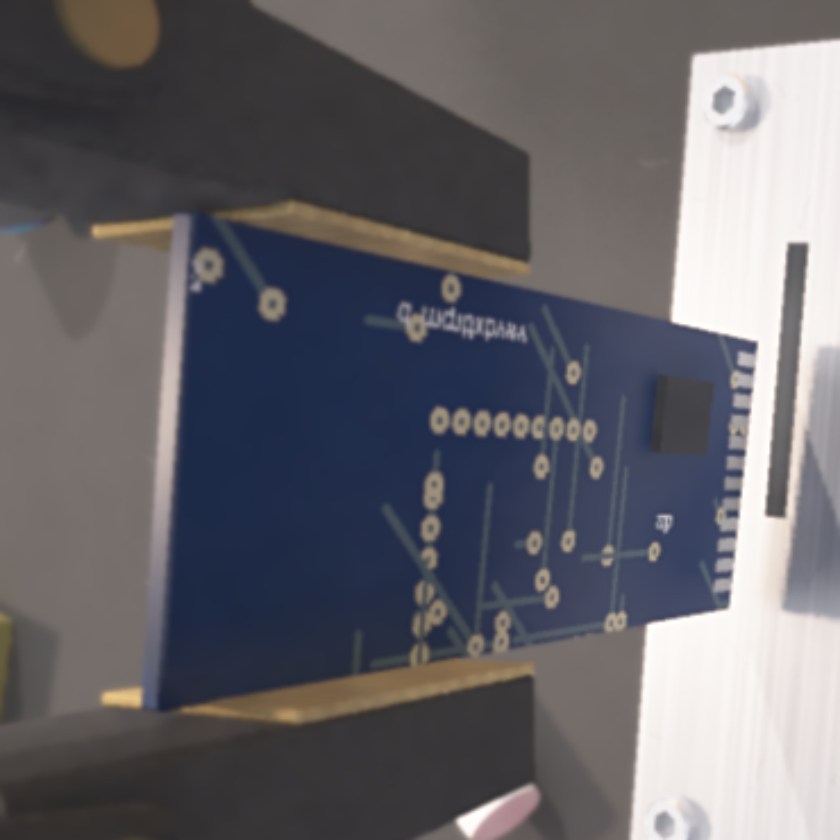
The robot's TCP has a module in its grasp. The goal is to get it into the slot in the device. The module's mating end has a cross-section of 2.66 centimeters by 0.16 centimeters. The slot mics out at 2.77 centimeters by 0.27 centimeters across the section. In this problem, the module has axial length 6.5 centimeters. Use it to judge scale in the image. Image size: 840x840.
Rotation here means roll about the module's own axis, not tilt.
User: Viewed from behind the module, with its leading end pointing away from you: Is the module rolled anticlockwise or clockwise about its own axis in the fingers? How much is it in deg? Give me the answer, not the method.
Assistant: 7 deg clockwise
